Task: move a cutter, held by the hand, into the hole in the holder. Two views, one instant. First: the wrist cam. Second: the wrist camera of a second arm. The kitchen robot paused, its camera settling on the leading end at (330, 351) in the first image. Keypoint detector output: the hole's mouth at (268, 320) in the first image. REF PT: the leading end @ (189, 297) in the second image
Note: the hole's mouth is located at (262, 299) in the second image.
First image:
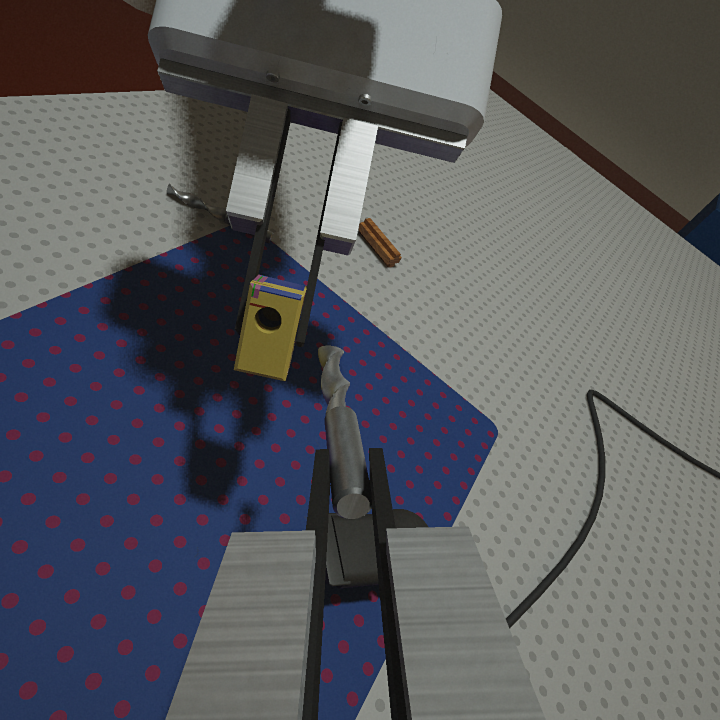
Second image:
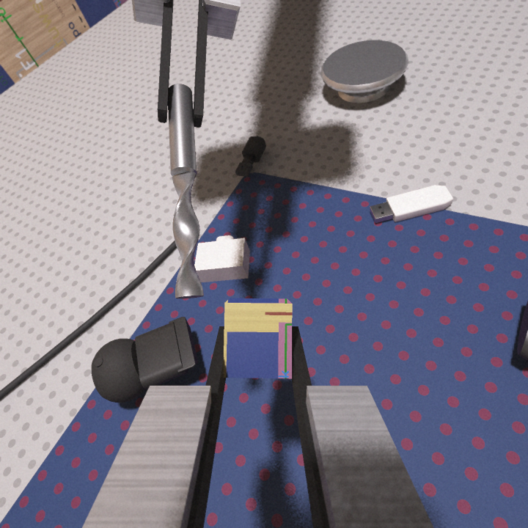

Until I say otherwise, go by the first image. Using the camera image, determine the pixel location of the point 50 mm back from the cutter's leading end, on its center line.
(342, 433)

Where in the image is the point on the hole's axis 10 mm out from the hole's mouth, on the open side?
(264, 327)

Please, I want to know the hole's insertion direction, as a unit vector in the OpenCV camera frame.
[-0.04, -0.29, 0.95]

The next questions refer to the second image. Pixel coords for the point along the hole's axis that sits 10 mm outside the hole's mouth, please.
(262, 266)

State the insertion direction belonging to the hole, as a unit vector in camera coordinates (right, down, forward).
[-0.01, 0.99, -0.11]

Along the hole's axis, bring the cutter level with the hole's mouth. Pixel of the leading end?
(189, 299)

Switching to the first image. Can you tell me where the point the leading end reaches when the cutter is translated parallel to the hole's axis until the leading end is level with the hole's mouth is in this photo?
(330, 350)

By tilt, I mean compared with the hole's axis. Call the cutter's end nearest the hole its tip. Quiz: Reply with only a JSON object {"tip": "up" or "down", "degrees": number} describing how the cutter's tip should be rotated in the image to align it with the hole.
{"tip": "down", "degrees": 10}

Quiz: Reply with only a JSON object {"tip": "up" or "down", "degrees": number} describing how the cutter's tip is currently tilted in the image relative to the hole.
{"tip": "up", "degrees": 10}

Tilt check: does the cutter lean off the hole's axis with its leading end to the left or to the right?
Left

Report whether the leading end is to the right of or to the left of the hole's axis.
Right

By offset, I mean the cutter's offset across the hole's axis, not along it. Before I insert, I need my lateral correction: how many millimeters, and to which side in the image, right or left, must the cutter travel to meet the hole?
21 mm, left

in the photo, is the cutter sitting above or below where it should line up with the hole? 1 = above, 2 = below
2
